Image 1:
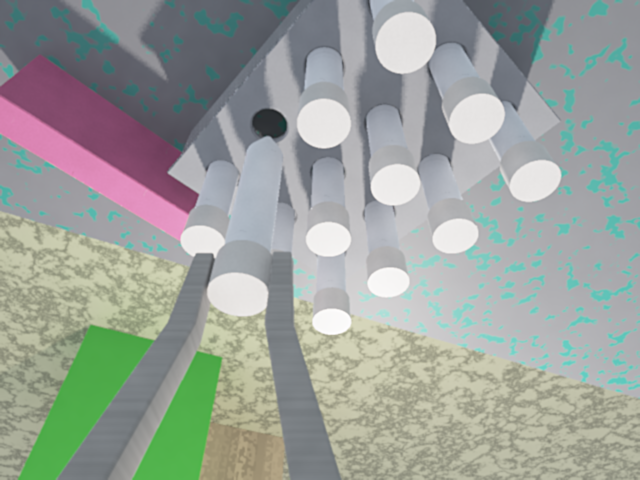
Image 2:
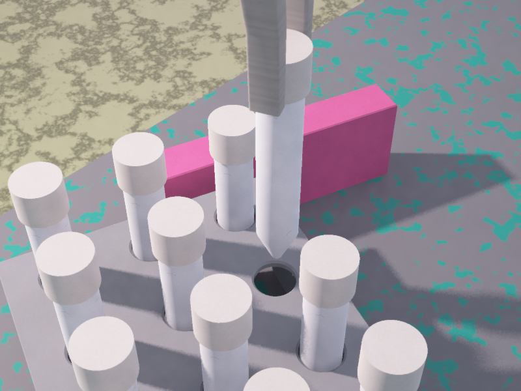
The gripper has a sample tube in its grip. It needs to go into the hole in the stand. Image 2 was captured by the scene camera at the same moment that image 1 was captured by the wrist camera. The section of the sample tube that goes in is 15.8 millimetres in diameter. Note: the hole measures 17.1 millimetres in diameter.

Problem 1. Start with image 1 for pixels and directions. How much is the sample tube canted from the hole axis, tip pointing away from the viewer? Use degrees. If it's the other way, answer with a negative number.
0
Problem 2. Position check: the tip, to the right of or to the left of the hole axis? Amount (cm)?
0.0 cm
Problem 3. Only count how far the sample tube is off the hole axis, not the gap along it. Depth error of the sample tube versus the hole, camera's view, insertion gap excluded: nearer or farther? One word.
nearer
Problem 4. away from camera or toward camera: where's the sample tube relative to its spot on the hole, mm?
toward camera, 1 mm
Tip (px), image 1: (267, 140)
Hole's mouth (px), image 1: (269, 125)
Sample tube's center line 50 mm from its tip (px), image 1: (255, 206)
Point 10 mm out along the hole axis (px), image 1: (267, 136)
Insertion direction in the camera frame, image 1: [0.00, -0.65, 0.76]
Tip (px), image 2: (276, 254)
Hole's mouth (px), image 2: (275, 278)
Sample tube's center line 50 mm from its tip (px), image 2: (278, 157)
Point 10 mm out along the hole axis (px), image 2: (275, 261)
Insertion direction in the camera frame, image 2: [0.00, 0.71, 0.70]
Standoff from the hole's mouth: 1.5 cm
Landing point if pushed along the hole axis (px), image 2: (276, 279)
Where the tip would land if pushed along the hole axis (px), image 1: (270, 124)
